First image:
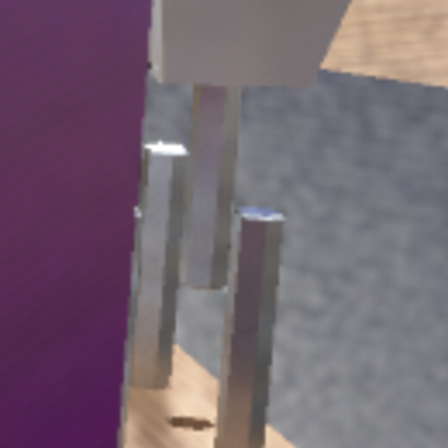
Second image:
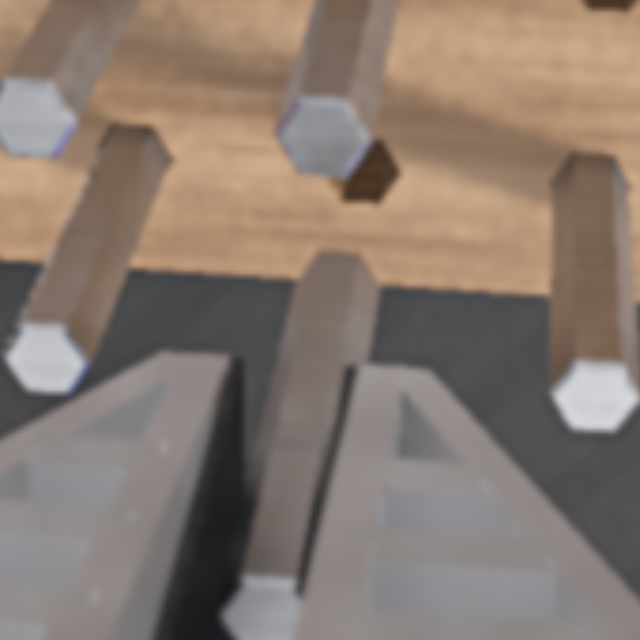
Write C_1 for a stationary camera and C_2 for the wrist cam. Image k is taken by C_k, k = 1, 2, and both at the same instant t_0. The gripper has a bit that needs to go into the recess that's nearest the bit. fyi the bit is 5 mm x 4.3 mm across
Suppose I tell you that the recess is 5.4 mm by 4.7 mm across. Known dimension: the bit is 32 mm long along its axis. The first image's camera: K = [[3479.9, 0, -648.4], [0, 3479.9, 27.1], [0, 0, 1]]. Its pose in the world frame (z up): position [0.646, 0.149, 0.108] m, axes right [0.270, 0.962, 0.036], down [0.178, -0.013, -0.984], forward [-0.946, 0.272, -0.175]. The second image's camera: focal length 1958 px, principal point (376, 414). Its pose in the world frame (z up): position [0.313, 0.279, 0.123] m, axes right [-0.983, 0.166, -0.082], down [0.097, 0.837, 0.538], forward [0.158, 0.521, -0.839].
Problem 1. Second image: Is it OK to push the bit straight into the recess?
Yes. It's lined up and straight, so slide it straight in.
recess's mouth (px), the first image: (190, 423)
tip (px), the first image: (202, 285)
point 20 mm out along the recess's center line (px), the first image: (205, 237)
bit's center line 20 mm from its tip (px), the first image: (217, 96)
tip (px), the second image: (338, 280)
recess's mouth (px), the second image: (360, 171)
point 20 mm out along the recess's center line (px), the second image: (329, 323)
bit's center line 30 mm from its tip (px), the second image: (274, 591)
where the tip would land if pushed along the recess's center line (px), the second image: (361, 171)
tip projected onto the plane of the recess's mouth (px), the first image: (191, 423)
